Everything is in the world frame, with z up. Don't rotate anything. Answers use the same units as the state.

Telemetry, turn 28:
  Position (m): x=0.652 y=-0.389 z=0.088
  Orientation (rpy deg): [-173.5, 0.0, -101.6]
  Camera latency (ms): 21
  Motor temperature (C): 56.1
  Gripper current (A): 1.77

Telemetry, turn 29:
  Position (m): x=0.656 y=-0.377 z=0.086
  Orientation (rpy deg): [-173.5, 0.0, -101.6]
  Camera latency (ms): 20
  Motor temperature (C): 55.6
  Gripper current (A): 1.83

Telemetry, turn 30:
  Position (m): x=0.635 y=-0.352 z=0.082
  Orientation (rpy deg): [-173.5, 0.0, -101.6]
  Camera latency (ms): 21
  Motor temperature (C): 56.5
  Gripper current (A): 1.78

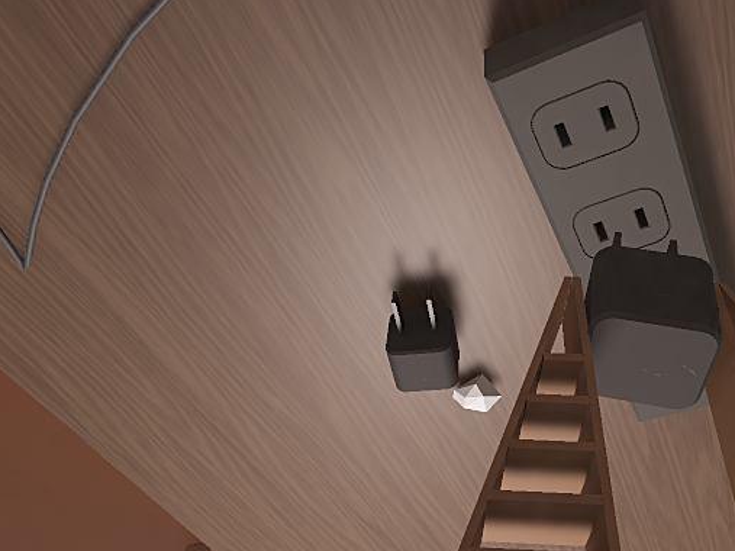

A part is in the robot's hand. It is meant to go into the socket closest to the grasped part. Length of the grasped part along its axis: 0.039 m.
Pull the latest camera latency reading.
21 ms
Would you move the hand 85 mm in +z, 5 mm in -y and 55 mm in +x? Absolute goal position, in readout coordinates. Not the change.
x=0.690 y=-0.357 z=0.167
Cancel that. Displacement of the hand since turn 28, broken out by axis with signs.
x=-0.017 y=0.037 z=-0.006
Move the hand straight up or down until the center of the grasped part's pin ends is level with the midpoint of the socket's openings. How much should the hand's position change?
x=0.000 y=0.000 z=-0.042
